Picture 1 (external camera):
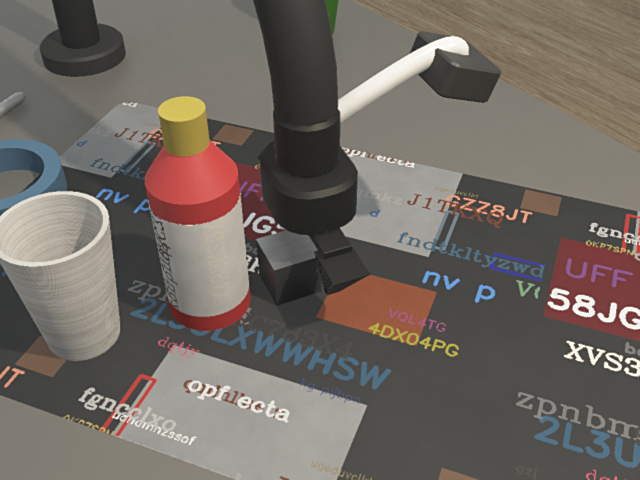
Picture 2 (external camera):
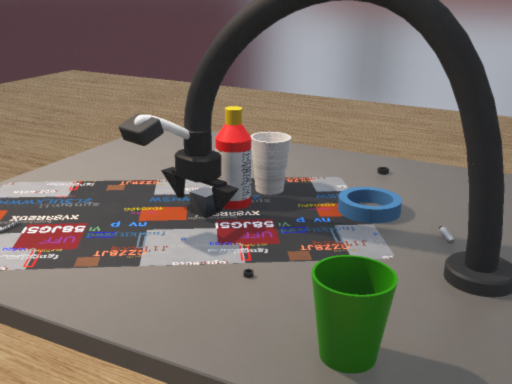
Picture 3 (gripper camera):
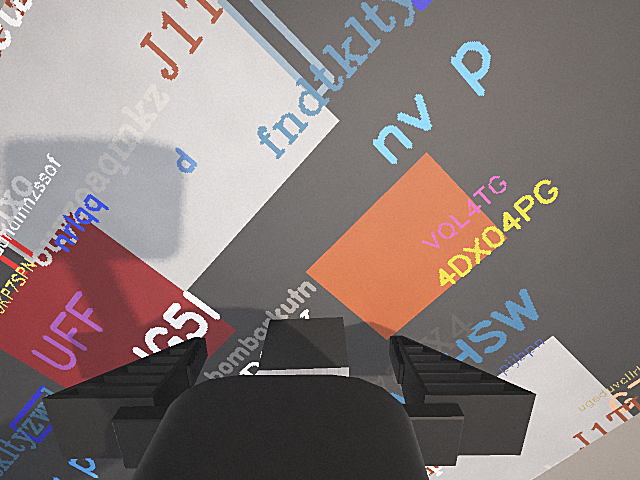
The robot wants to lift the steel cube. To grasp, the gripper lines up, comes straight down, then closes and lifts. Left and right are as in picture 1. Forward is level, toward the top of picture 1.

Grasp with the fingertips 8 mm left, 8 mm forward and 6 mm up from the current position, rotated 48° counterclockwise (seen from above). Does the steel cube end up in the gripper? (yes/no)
no
